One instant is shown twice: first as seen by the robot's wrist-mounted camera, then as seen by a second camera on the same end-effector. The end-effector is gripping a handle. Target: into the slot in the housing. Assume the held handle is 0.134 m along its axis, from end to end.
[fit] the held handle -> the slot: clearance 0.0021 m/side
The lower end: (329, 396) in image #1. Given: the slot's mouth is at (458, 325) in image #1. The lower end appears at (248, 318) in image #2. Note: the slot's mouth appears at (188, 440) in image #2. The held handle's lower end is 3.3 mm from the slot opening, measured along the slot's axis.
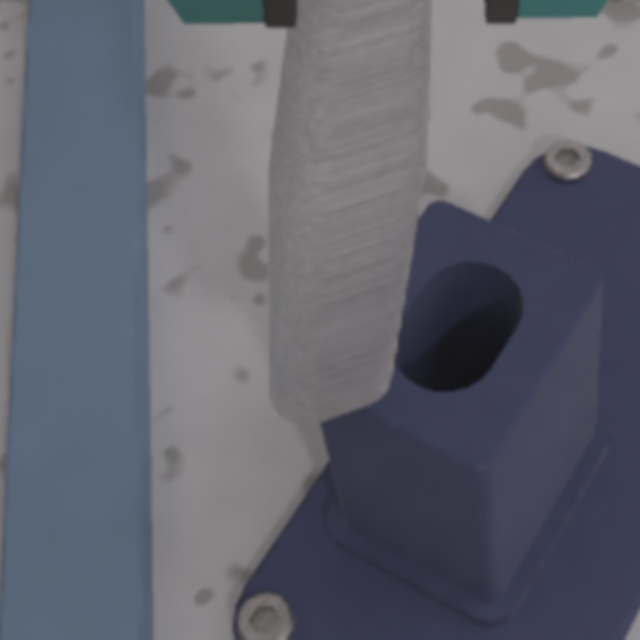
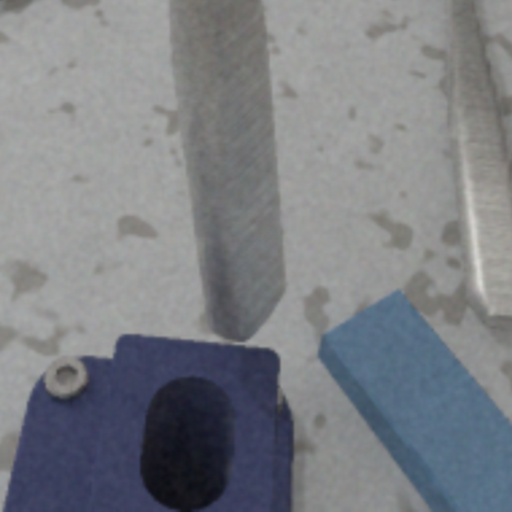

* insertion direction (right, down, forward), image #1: [0.07, 0.62, 0.79]
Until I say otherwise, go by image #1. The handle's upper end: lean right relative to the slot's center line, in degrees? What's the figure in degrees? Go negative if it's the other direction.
7
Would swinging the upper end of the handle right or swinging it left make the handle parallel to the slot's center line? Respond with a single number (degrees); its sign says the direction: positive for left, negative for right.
7
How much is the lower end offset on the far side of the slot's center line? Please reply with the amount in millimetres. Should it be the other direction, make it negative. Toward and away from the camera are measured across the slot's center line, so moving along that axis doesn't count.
-8
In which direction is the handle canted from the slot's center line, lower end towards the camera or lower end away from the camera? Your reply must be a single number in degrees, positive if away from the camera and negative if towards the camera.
8
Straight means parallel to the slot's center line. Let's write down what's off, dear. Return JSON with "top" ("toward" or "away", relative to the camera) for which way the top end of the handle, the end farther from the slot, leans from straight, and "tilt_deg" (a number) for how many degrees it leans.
{"top": "toward", "tilt_deg": 8}
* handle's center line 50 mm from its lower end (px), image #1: (349, 148)
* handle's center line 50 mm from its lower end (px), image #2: (218, 35)
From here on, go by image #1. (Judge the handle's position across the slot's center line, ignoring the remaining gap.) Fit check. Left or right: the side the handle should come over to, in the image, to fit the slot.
Right
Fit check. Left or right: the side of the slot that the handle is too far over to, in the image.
Left
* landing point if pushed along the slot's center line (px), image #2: (246, 333)
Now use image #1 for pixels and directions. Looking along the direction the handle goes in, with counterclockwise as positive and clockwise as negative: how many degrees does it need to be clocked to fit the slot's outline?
36°
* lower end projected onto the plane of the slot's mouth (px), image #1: (333, 412)
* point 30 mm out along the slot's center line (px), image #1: (443, 157)
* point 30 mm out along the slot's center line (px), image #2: (211, 294)
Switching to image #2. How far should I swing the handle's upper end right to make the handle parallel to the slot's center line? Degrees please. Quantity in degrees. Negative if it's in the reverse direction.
10
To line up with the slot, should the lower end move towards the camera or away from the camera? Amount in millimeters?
towards, 16 mm
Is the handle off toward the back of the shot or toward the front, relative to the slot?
Toward the back
